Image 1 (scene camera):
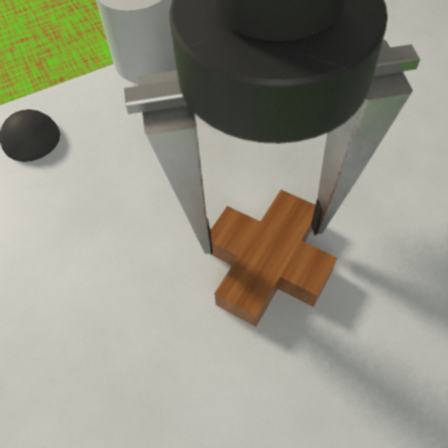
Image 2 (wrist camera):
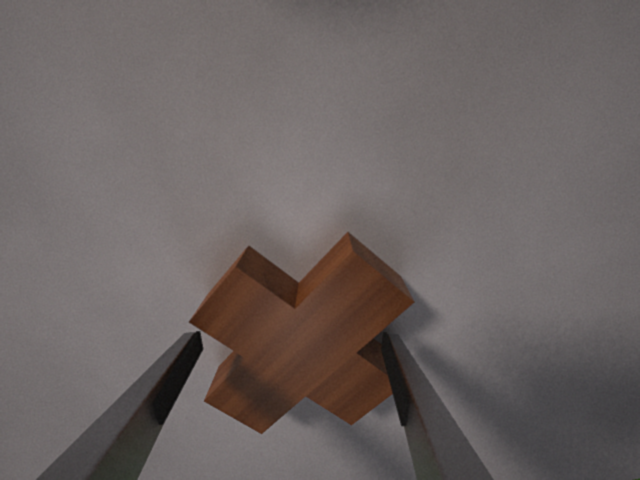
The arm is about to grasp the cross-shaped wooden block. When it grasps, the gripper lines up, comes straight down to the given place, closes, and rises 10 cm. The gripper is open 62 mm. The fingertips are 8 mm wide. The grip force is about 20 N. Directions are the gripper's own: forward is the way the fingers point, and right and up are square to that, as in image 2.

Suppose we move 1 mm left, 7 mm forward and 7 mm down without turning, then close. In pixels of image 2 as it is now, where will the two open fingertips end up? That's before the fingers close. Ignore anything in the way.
(208, 343) and (373, 344)

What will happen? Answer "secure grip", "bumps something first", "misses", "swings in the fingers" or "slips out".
secure grip

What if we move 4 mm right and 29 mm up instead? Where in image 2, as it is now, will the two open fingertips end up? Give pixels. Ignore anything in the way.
(203, 265) and (403, 266)
